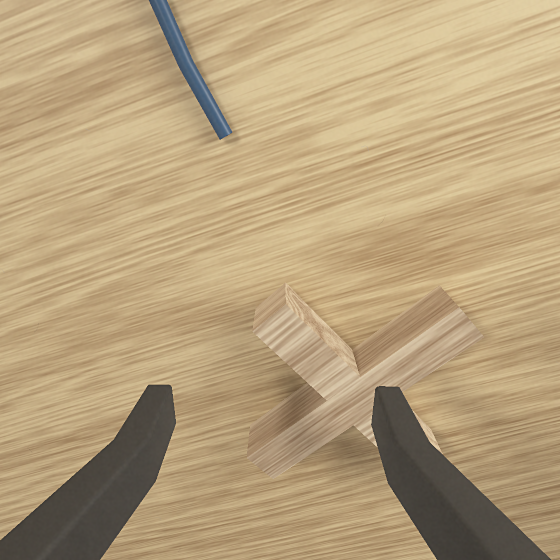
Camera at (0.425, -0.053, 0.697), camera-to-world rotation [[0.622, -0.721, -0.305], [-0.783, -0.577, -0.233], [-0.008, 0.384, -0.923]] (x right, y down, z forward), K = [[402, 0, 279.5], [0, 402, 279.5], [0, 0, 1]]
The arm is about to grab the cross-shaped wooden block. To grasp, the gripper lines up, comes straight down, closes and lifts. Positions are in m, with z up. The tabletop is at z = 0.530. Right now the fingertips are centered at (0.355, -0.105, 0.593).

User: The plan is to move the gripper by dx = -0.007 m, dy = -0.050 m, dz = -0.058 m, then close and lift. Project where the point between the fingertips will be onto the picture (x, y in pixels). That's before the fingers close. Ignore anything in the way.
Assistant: (347, 387)

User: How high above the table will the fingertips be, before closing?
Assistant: 0.005 m

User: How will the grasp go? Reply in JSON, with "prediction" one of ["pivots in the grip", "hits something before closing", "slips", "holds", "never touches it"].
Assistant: {"prediction": "holds"}
